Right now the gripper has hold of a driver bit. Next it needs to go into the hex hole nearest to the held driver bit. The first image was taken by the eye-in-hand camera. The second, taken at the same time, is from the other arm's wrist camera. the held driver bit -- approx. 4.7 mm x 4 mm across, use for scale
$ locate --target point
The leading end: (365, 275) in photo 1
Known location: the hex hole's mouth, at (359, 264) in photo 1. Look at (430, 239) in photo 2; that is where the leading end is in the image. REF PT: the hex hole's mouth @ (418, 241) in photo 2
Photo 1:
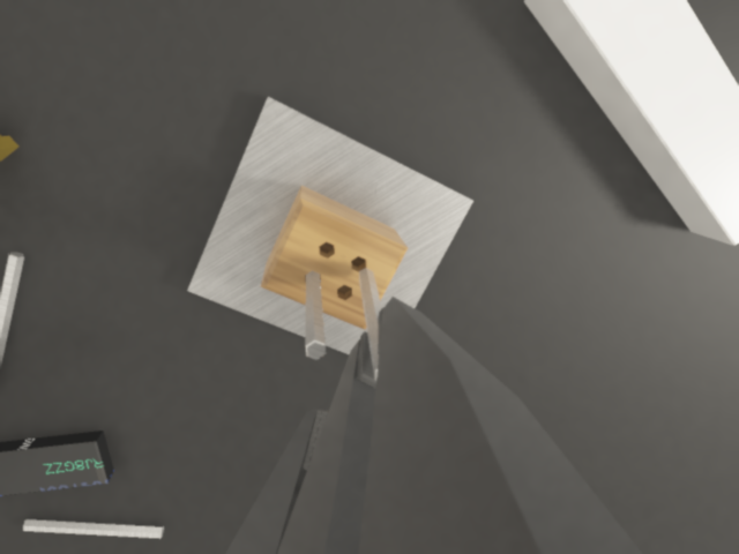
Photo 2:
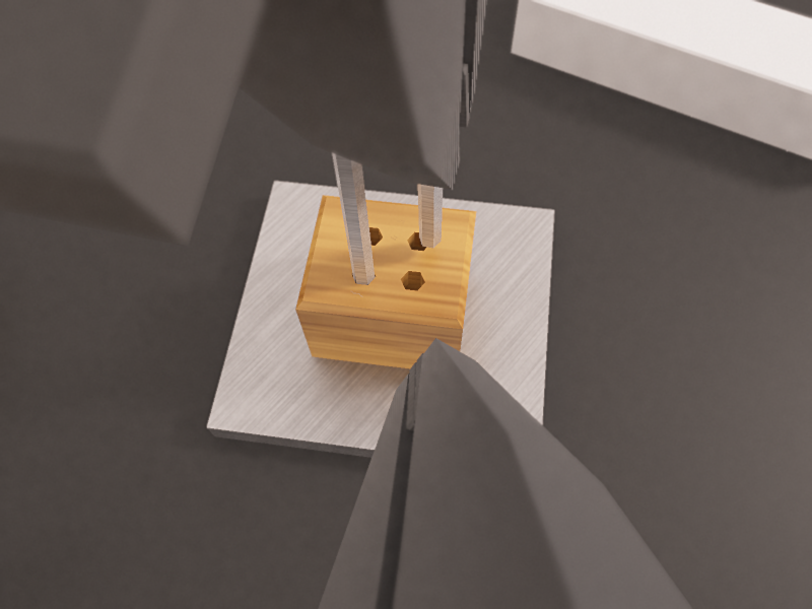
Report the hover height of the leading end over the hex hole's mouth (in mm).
3
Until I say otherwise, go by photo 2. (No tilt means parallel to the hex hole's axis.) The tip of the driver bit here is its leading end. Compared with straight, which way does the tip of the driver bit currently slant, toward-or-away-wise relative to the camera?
Away from the camera
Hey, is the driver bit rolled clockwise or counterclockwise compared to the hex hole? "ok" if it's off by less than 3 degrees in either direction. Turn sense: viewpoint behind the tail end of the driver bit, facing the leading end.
clockwise
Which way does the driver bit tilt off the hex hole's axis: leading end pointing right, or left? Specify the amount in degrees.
0.7 degrees right
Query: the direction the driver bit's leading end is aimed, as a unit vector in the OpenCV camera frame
[0.03, 0.39, 0.92]
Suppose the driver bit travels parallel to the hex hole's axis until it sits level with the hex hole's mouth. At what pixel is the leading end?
(429, 247)
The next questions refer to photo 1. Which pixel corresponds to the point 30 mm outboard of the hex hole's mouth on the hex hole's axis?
(371, 301)
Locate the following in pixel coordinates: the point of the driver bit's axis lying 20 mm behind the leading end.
(371, 304)
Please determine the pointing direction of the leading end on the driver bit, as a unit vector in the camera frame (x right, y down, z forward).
[-0.07, -0.39, 0.92]
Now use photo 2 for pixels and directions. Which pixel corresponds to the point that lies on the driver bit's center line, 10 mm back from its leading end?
(430, 215)
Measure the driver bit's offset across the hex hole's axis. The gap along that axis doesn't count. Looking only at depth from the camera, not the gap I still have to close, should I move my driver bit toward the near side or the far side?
Toward the far side.
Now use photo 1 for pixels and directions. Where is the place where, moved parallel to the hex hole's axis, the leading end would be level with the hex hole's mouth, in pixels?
(364, 271)
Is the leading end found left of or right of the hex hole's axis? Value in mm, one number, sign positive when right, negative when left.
1
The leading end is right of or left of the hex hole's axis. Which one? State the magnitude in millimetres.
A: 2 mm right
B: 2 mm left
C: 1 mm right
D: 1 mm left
C
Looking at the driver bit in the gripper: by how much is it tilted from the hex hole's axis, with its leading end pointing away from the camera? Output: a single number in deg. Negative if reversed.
-3.1
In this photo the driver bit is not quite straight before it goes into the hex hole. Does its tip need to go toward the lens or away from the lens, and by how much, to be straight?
Away from the lens, 3.1°
